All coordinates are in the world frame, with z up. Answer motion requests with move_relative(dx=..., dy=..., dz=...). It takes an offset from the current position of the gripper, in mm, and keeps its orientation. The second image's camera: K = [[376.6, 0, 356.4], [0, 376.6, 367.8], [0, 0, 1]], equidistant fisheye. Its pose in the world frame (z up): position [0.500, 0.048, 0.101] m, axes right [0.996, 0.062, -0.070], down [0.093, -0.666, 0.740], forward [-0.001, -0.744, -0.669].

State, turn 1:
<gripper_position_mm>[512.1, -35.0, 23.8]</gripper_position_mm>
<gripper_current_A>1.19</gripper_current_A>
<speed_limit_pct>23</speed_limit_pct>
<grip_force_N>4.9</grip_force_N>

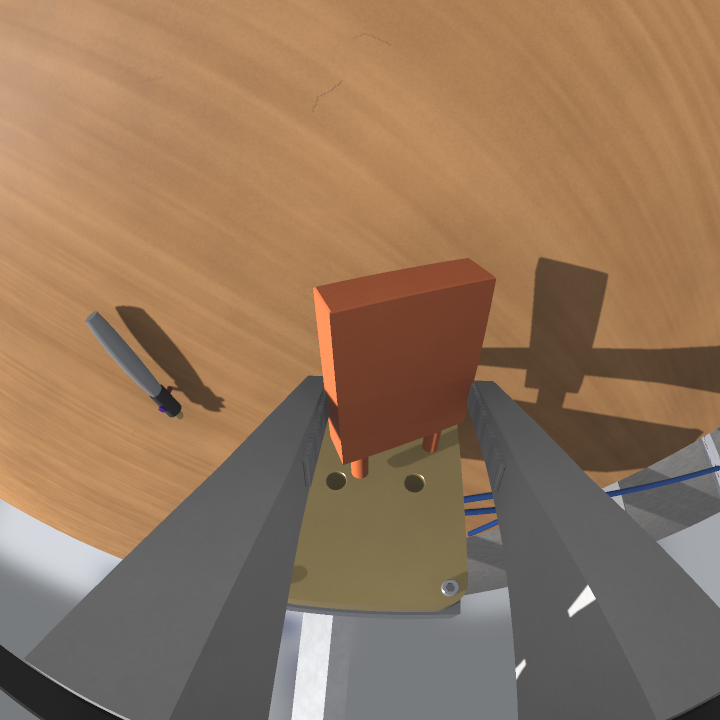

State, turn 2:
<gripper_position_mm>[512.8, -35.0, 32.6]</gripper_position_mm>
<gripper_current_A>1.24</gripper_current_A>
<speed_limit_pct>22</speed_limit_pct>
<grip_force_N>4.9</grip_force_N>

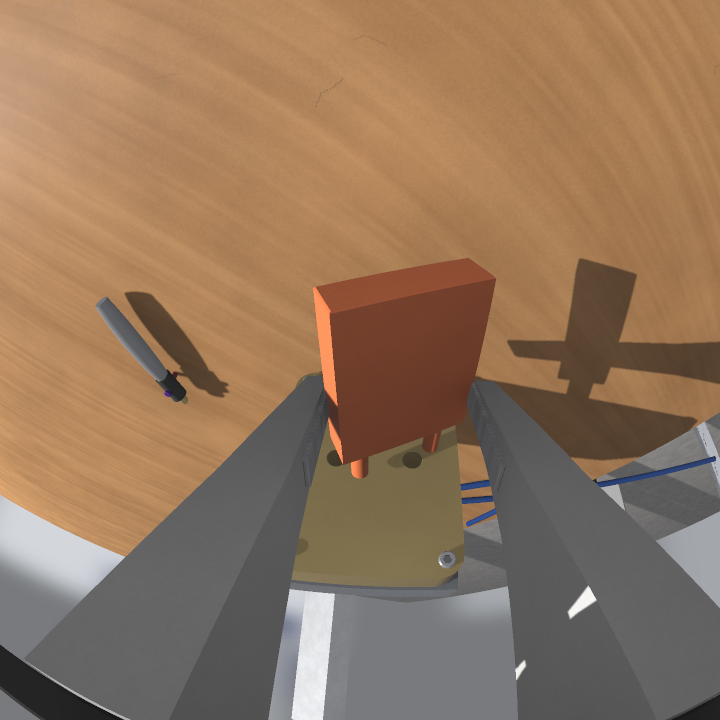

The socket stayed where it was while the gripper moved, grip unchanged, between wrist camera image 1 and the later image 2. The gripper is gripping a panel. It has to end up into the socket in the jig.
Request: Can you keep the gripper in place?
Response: move_relative(dx=0.0, dy=0.0, dz=0.0)
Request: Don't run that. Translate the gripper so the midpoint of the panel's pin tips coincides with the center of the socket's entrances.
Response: move_relative(dx=-7.1, dy=-2.6, dz=-1.1)
